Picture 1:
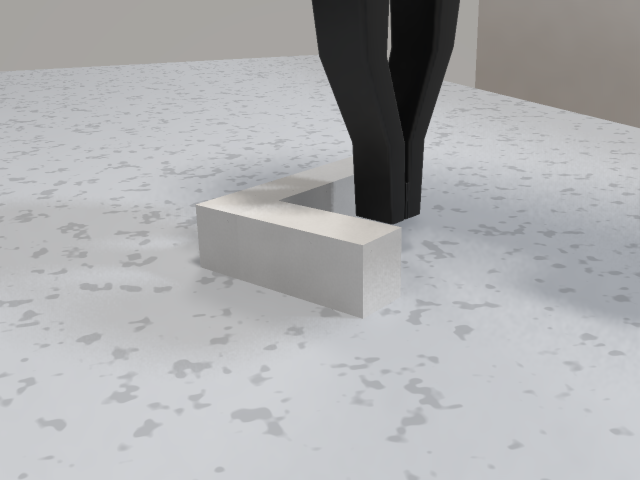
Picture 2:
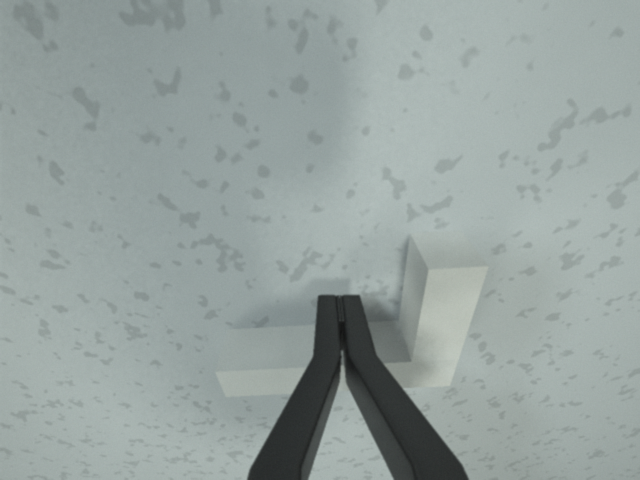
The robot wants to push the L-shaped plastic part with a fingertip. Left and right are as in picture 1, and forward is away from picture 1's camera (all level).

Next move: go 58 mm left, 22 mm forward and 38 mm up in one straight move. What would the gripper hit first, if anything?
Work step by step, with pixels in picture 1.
Path of the gripper's tip: (387, 214) to (238, 109)
Height above the table: 16 mm to 54 mm
Nothing is in the way.
Answer: Nothing
